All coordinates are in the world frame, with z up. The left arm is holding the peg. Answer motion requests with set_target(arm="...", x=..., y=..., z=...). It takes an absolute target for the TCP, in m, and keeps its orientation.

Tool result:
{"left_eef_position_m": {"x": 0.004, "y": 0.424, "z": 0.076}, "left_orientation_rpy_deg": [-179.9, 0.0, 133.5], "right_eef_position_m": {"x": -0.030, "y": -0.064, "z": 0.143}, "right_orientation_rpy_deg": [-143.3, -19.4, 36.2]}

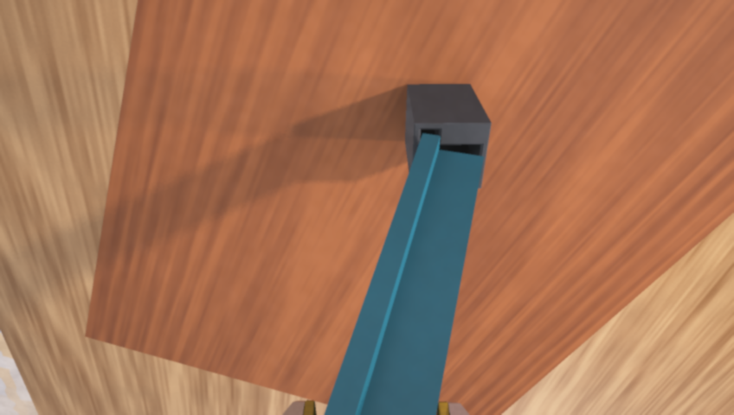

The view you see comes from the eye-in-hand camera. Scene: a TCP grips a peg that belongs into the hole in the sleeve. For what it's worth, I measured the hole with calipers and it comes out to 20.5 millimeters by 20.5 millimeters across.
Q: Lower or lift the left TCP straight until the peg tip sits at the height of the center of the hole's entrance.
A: set_target(arm="left", x=0.004, y=0.424, z=0.072)
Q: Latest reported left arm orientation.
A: [-179.9, 0.0, 133.5]
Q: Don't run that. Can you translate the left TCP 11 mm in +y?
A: set_target(arm="left", x=0.004, y=0.435, z=0.076)
